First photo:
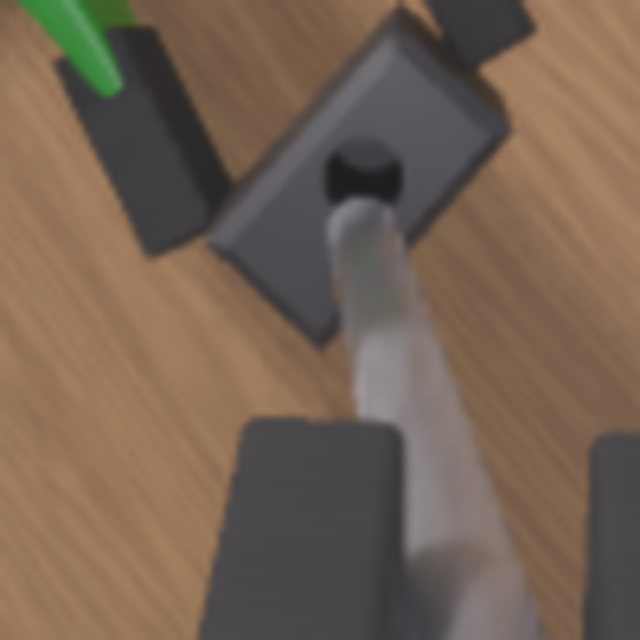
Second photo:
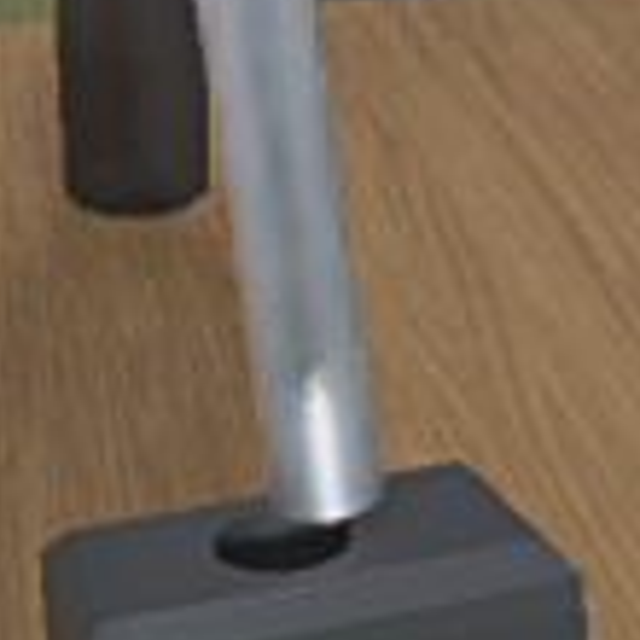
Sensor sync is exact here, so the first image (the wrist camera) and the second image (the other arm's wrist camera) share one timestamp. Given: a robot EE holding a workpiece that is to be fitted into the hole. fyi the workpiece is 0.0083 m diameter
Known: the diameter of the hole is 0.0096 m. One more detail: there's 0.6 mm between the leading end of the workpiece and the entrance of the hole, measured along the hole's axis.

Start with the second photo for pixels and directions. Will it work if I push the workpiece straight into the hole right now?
Not yet. Tilt the workpiece's back end 4 deg right and 3 deg to the near side, pivoting on its tip. Shift the workpiece 3 mm left and 5 mm to the near side. Then guide it straight in.
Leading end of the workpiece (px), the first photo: (362, 234)
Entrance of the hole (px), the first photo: (363, 179)
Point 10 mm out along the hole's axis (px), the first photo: (360, 197)
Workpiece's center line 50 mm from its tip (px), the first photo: (400, 373)
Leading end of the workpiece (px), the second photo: (327, 498)
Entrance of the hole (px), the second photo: (282, 540)
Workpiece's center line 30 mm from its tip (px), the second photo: (267, 85)
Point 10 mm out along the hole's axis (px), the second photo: (272, 399)
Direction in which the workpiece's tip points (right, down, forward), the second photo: [0.14, 0.99, 0.04]
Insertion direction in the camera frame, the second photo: [0.06, 0.99, 0.10]
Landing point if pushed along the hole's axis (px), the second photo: (327, 506)
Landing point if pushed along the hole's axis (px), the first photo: (362, 233)
